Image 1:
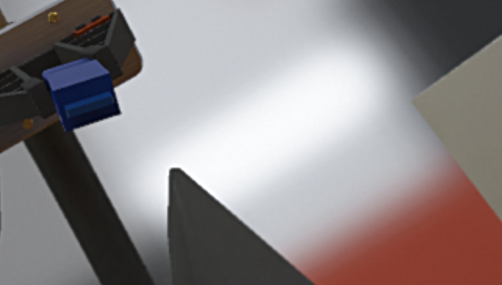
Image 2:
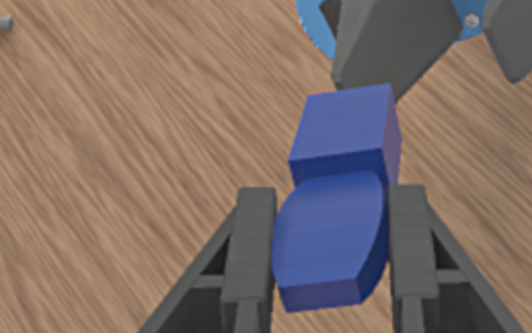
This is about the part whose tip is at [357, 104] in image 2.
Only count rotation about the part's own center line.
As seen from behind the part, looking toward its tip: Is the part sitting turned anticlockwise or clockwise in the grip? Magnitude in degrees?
anticlockwise, 10.8°
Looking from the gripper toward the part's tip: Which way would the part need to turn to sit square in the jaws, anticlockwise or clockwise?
clockwise
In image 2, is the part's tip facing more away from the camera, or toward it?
away
